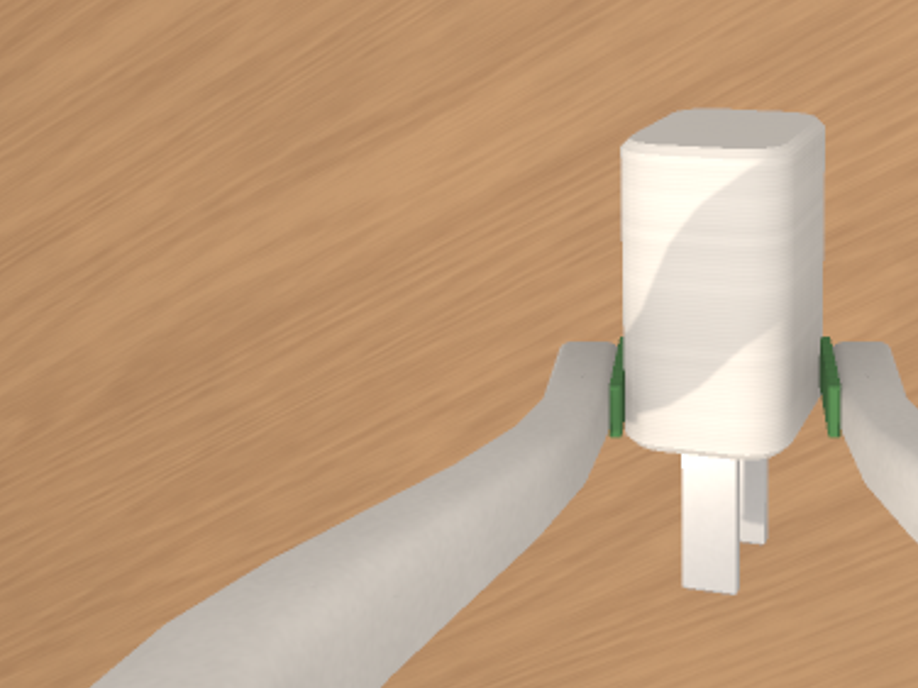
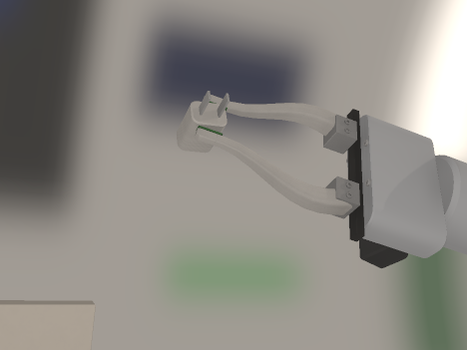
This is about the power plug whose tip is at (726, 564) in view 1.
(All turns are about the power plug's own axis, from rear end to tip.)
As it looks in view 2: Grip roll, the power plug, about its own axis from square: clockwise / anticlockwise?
anticlockwise
